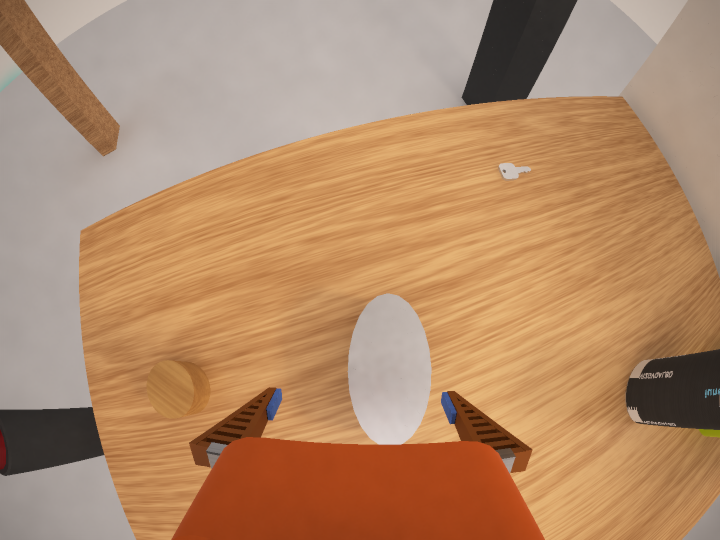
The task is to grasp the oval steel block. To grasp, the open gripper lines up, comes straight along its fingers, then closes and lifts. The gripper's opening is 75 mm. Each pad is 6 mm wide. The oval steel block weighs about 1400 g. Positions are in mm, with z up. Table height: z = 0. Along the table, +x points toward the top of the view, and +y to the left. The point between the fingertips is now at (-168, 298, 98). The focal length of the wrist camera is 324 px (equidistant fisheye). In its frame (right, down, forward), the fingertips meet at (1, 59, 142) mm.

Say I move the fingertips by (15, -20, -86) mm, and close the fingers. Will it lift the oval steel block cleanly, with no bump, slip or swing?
Yes

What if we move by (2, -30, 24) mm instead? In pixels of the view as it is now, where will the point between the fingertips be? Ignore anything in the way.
(438, 396)

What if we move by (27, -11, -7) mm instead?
(384, 342)

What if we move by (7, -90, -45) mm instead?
(502, 371)

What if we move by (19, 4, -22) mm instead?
(354, 358)
